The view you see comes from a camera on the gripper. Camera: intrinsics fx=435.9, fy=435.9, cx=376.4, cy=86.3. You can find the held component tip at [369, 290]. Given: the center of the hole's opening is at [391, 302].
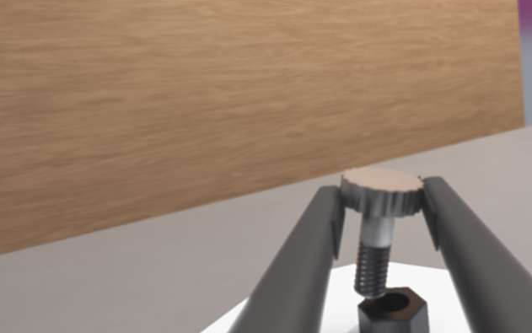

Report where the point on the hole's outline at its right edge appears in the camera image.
[409, 300]

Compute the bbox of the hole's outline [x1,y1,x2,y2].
[374, 292, 409, 312]

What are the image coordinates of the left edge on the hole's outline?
[374, 303]

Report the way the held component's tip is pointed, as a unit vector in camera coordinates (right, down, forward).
[-0.12, 0.99, 0.05]

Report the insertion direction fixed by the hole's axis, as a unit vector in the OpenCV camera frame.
[0.08, 0.99, 0.05]

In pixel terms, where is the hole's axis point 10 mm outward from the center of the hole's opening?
[388, 260]

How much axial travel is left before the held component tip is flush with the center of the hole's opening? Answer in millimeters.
2.4 mm

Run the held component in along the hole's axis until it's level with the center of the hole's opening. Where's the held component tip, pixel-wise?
[370, 300]

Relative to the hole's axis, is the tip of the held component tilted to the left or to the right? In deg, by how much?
left, 11.6 deg

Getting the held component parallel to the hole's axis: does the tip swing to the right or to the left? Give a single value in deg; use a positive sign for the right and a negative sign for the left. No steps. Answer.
11.6

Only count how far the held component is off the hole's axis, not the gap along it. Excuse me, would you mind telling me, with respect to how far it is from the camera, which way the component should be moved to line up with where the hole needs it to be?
Nearer the camera

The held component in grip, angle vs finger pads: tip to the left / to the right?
left
